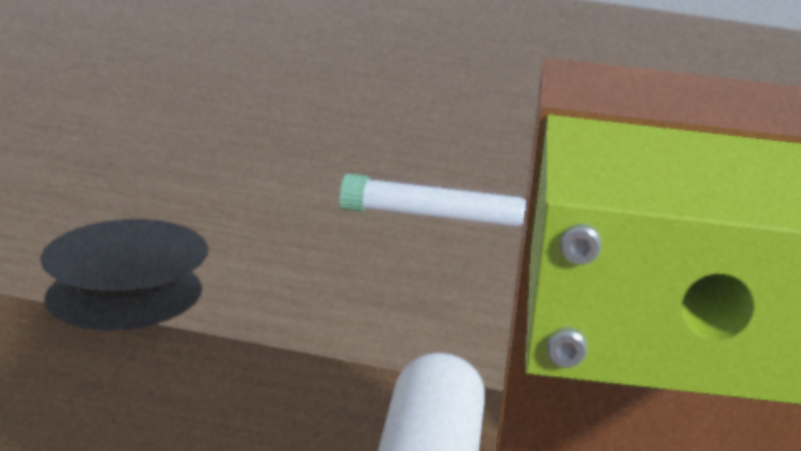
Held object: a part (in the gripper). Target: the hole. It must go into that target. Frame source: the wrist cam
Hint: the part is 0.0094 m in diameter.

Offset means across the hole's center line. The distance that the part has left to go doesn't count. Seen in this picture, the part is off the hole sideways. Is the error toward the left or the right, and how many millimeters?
Toward the left, 35 mm
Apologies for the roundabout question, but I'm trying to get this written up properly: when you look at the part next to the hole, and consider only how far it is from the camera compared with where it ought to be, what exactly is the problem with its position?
It's too close to the camera
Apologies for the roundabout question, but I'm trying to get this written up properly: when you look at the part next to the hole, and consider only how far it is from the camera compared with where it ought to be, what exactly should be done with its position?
Move it farther from the camera
